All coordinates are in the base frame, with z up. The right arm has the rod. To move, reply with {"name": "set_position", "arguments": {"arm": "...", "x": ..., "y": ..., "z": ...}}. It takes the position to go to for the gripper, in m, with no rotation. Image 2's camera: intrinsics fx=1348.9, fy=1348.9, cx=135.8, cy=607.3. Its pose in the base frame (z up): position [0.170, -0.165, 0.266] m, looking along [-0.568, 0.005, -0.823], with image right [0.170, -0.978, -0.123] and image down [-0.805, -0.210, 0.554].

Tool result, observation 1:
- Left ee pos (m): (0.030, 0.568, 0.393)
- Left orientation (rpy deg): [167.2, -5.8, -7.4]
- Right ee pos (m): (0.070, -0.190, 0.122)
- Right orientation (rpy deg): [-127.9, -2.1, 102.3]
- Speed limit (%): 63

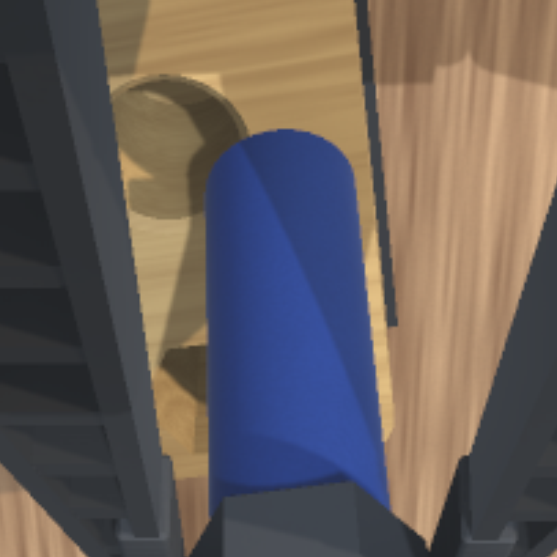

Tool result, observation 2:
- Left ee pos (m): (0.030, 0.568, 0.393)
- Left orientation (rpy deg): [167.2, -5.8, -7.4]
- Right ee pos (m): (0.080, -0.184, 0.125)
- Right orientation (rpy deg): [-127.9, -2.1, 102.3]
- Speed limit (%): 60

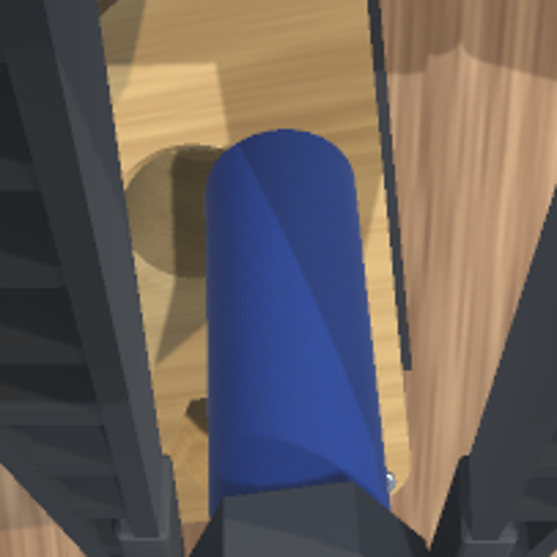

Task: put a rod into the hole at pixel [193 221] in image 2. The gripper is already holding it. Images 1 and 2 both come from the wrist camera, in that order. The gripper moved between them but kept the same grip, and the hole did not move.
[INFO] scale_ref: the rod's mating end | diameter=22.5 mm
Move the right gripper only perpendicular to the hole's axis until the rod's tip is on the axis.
{"name": "set_position", "arguments": {"arm": "right", "x": 0.070, "y": -0.172, "z": 0.124}}
